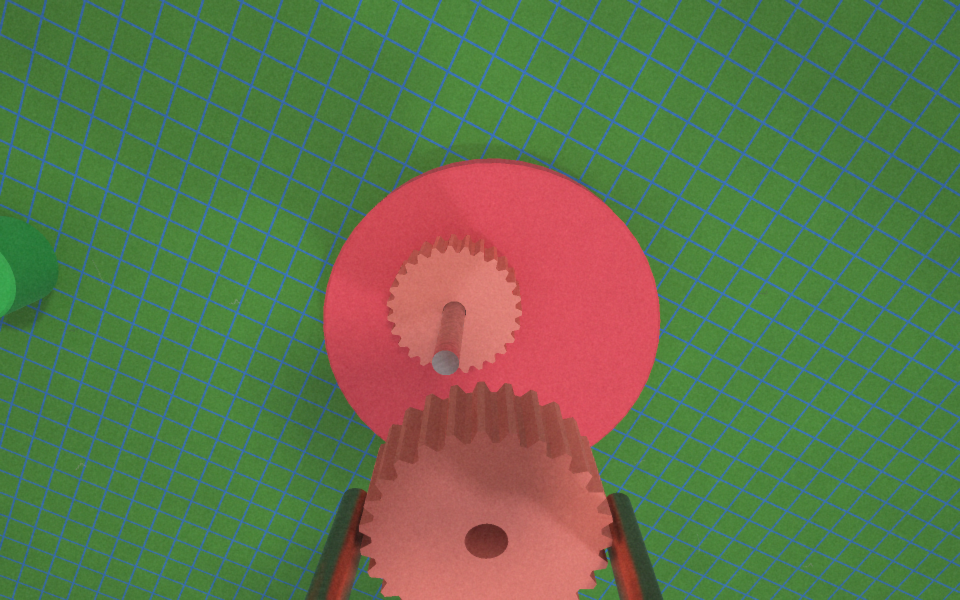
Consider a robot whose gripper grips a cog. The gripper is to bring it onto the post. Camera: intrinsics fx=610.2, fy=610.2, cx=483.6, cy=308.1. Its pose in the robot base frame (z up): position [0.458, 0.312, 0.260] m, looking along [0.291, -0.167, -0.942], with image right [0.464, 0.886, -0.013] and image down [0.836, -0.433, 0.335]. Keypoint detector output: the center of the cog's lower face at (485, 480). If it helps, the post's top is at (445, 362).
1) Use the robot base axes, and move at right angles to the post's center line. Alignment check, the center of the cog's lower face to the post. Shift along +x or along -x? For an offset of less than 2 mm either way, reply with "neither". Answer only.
-x
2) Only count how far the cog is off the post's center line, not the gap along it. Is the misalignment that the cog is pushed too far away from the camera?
Yes
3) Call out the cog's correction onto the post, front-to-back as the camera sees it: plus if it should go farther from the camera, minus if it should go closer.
-4.3 mm
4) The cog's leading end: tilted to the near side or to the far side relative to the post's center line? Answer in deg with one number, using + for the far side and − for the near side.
-1
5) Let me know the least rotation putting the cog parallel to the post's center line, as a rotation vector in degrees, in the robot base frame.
[1, -1, 0]
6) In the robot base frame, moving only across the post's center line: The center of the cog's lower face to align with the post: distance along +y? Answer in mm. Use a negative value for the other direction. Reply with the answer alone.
-6.9
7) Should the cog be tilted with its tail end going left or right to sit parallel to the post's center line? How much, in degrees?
1 degree left
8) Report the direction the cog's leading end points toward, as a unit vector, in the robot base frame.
[-0.02, -0.01, -1.00]
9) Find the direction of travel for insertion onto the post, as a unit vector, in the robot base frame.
[0.00, 0.00, -1.00]
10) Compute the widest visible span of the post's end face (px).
27
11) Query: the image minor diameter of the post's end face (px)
25
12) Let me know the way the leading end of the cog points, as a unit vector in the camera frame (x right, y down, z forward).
[-0.01, -0.35, 0.94]
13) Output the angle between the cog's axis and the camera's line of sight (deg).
36
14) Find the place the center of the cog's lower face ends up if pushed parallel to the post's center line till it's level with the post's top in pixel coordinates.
(487, 382)
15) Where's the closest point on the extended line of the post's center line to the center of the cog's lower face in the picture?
(429, 455)
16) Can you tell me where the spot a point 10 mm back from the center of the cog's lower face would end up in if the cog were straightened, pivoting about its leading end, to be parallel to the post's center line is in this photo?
(484, 514)
